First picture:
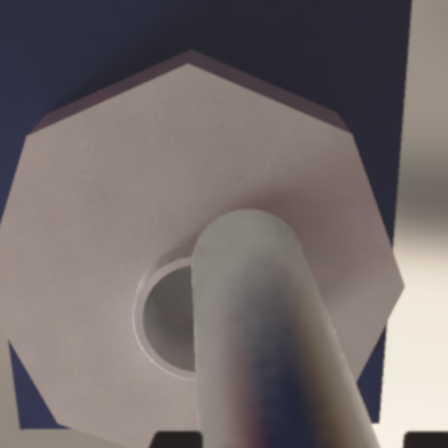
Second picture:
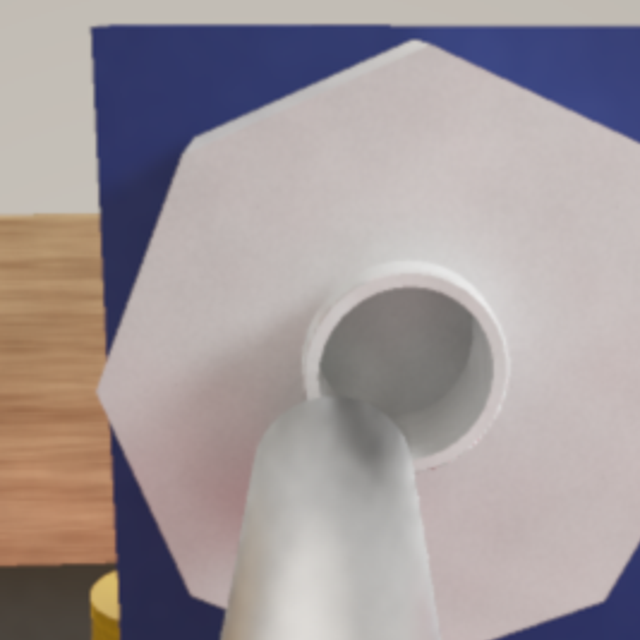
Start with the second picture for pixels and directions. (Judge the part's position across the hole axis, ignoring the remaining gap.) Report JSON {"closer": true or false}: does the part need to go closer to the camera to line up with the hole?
{"closer": true}
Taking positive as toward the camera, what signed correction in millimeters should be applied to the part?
+11.1 mm
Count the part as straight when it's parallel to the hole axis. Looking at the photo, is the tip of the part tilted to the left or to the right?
To the right.
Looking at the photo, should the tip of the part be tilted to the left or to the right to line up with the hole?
To the left.
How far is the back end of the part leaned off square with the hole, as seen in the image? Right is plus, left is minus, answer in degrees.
-2°
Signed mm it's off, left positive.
13.1 mm
